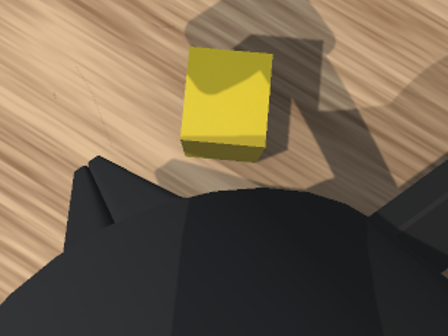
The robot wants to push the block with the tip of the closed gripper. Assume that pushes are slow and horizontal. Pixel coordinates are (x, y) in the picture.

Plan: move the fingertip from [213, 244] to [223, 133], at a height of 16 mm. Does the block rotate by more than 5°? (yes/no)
no
